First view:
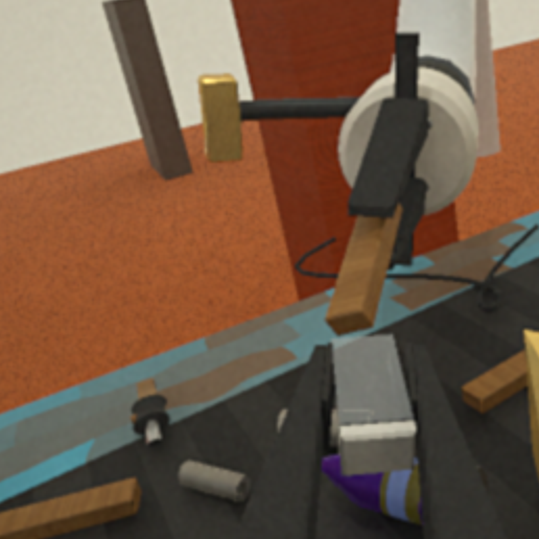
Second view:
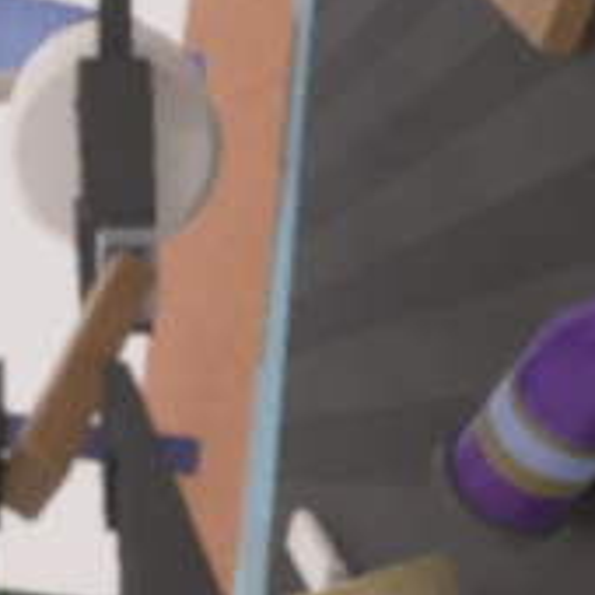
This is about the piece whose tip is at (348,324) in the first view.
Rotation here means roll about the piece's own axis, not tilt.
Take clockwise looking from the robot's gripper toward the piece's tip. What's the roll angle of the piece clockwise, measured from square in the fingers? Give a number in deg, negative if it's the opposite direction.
27
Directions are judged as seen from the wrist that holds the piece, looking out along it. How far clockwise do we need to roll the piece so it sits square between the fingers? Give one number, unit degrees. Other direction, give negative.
-27
